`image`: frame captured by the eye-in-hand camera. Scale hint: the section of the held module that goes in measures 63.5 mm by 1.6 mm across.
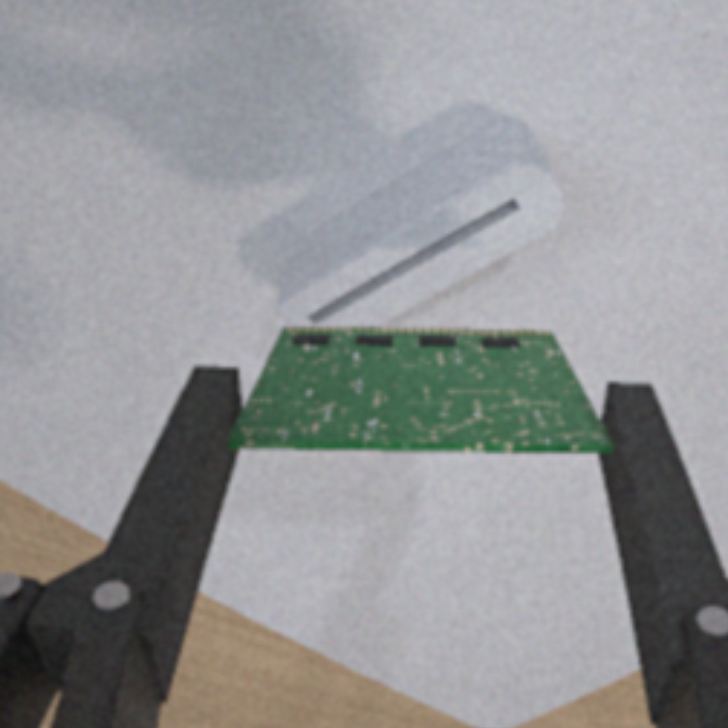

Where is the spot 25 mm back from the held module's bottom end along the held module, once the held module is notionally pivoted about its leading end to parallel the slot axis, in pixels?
x=424, y=402
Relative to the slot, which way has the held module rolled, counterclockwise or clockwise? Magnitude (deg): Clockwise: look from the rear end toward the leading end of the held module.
Clockwise, 34.5°
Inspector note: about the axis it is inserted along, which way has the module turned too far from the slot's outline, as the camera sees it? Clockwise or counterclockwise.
clockwise
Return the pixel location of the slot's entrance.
x=409, y=263
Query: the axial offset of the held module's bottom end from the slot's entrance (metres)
0.0308 m
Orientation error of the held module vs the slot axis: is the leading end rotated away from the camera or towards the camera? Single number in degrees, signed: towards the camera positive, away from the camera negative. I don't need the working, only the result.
-21.8
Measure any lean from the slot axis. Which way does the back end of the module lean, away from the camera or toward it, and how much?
Toward the camera, 21.8 degrees.
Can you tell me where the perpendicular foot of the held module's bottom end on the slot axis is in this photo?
x=416, y=335
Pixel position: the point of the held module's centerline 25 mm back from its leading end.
x=418, y=363
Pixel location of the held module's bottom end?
x=417, y=330
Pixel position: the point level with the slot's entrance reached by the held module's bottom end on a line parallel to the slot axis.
x=410, y=259
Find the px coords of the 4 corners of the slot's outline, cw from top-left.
x=306, y=316, x=514, y=197, x=521, y=208, x=314, y=325
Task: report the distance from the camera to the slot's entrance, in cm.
23.3 cm
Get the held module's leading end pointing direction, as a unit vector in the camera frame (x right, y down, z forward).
[0.01, -0.37, 0.93]
